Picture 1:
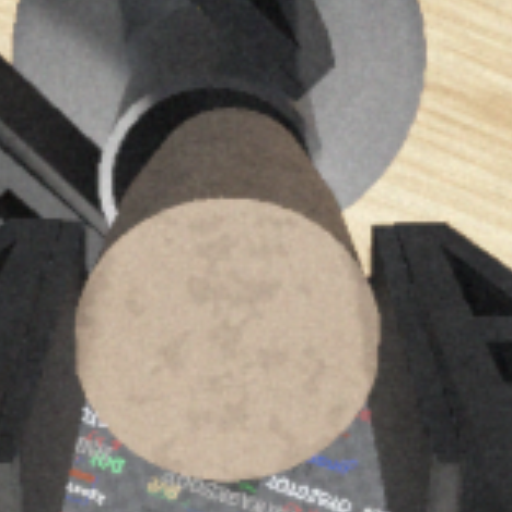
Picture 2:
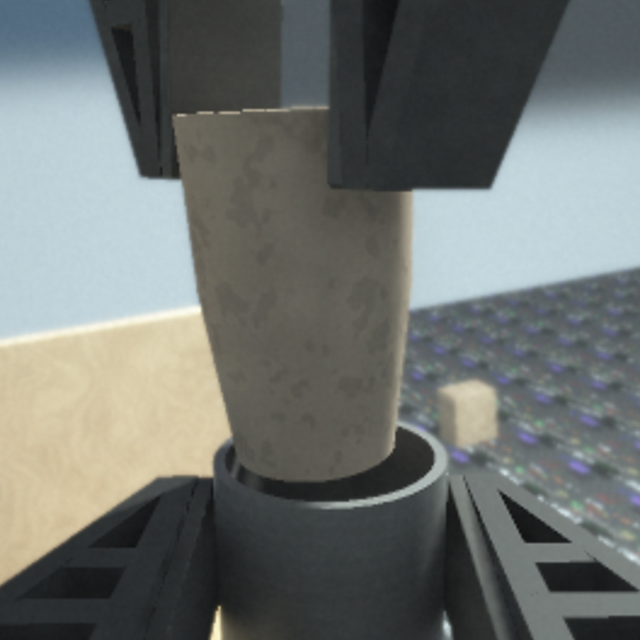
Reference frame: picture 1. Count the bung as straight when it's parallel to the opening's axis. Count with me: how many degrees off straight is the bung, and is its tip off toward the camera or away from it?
4 degrees, away from the camera.
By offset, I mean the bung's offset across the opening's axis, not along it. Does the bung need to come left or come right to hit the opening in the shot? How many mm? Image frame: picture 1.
Left, 2.3 mm
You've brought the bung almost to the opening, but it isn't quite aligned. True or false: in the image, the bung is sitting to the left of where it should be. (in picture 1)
False
